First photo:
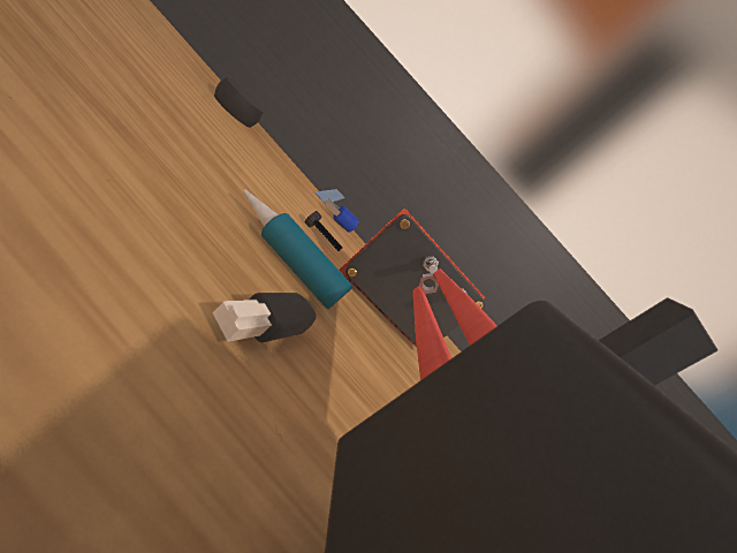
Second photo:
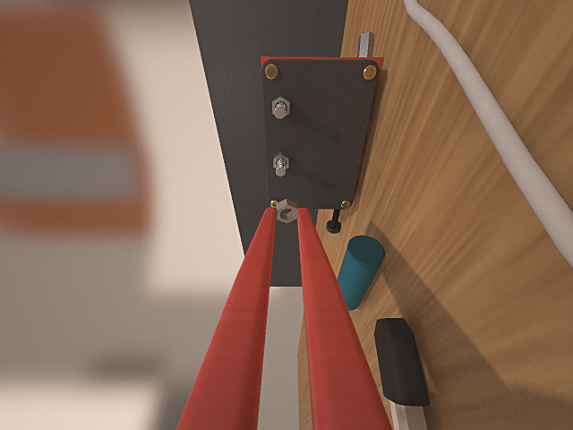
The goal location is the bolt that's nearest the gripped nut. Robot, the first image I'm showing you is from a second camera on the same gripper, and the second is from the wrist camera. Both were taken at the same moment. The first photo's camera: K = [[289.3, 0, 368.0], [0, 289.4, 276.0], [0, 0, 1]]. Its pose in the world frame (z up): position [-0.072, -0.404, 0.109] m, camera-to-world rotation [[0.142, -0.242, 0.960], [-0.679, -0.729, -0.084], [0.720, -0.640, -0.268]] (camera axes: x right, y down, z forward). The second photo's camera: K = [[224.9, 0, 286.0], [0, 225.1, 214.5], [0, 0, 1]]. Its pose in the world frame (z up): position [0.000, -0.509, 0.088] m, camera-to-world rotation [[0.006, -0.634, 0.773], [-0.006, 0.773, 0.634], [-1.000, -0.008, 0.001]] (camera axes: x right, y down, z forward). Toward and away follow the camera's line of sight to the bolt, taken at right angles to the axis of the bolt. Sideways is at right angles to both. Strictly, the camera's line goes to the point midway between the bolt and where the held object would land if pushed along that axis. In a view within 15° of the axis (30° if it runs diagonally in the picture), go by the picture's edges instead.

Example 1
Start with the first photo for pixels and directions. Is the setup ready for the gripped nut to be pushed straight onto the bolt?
No. Tilt the gripped nut's rear end 8° right, pivoting on its leading end. Shift the gripped nut 4.9 mm right and 4.2 mm to the far side. Then push it straight on.
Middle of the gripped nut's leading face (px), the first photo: [429, 281]
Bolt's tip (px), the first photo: [433, 269]
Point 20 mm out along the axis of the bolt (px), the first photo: [437, 279]
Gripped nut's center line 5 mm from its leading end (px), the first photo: [429, 284]
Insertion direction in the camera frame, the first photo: [0.08, -0.31, 0.95]
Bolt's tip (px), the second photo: [280, 171]
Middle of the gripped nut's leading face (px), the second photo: [285, 207]
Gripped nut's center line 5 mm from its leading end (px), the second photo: [287, 214]
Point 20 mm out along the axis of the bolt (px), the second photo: [279, 187]
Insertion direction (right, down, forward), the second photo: [0.01, -0.56, 0.83]
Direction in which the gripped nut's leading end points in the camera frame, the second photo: [-0.12, -0.62, 0.78]
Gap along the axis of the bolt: 30.0 mm
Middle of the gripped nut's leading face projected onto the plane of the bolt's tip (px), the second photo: [286, 180]
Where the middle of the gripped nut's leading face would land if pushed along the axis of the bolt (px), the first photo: [423, 266]
